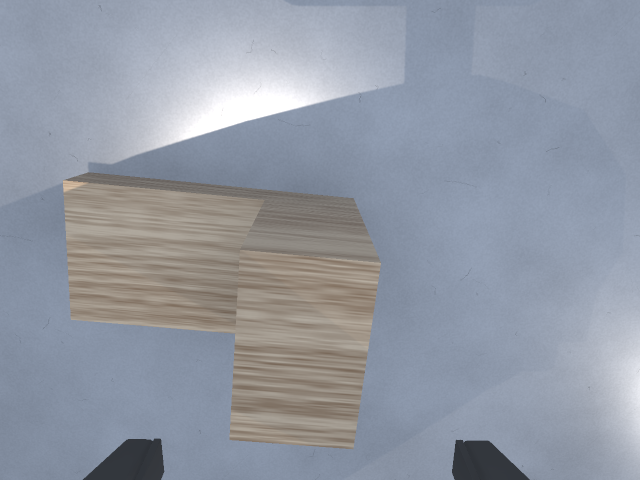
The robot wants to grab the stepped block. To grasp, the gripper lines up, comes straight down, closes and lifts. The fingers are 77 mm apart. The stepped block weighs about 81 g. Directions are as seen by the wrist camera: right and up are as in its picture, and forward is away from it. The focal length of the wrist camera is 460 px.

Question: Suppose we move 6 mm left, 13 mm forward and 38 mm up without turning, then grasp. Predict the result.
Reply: It's held firmly, and lifts cleanly.

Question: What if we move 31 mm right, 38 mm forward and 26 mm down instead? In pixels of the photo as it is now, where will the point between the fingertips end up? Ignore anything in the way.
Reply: [401, 477]

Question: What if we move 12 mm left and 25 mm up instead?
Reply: [262, 361]
